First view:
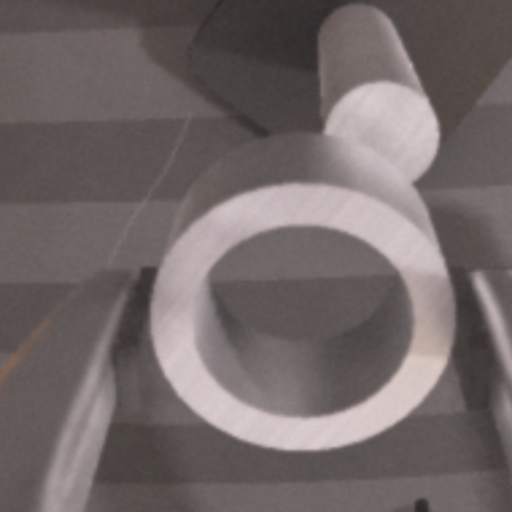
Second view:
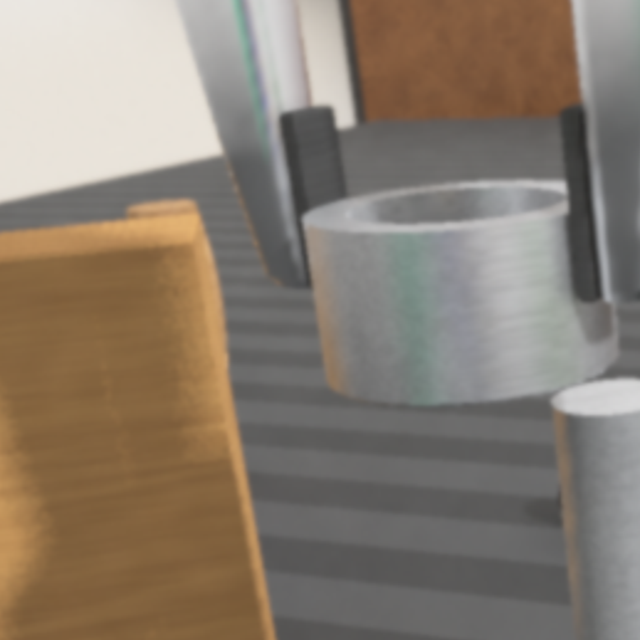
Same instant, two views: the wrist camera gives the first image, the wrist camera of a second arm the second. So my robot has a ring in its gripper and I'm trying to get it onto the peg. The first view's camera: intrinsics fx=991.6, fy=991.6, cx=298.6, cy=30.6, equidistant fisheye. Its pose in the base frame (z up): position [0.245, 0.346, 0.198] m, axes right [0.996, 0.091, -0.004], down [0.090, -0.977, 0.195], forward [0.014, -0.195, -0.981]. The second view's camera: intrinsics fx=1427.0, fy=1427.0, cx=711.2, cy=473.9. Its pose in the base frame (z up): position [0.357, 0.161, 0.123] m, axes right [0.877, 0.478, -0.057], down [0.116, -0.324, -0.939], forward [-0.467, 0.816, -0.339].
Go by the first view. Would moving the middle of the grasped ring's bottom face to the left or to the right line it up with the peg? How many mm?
Right, 12.1 mm
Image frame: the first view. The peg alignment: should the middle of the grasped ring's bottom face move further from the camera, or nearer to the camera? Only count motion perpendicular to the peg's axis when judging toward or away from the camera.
Nearer
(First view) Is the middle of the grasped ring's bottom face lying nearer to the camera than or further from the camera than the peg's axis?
Further
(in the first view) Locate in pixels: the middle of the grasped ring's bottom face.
(302, 257)
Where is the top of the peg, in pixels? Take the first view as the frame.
(381, 138)
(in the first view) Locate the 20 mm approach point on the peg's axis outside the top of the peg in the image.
(395, 190)
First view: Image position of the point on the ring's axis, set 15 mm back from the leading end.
(303, 309)
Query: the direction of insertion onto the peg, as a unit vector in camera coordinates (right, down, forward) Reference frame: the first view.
[0.00, -0.20, 0.98]
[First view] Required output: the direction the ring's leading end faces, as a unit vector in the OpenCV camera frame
[0.00, -0.19, 0.98]
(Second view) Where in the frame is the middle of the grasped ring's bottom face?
(475, 364)
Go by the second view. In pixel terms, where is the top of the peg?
(611, 396)
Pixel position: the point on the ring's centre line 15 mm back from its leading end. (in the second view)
(461, 240)
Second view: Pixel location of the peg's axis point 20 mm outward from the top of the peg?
(598, 241)
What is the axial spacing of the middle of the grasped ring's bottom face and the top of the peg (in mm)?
7.6 mm
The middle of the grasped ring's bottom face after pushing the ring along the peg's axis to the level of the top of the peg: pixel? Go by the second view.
(482, 424)
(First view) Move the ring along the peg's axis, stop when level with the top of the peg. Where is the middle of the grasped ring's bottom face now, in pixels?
(302, 235)
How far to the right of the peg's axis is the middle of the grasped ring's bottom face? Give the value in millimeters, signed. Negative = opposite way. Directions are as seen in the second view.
-16.4
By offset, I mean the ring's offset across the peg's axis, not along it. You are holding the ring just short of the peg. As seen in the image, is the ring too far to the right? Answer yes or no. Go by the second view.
No
